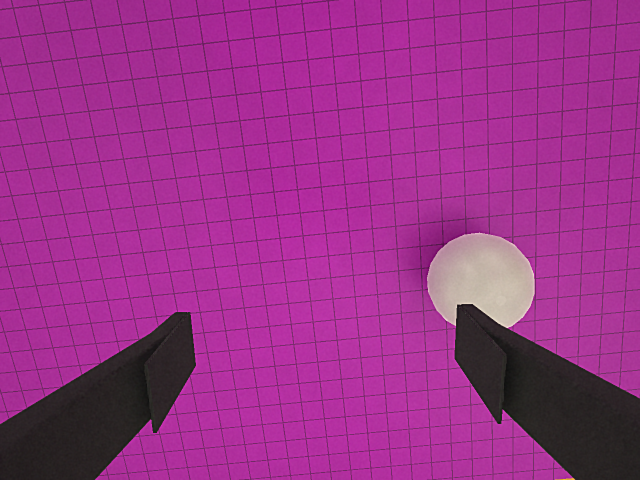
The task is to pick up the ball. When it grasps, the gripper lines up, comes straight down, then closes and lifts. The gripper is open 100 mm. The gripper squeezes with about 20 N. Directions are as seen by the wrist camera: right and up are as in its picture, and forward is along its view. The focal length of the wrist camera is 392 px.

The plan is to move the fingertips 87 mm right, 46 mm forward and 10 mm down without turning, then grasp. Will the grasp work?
No

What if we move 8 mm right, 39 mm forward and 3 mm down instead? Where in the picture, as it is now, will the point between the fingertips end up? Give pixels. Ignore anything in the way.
(340, 322)

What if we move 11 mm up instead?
(323, 306)

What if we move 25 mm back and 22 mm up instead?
(325, 285)

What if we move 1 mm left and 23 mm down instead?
(321, 396)

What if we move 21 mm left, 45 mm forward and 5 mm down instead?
(281, 324)

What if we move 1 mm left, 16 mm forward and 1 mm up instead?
(321, 324)

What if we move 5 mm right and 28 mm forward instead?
(334, 320)

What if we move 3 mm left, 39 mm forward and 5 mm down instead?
(316, 326)
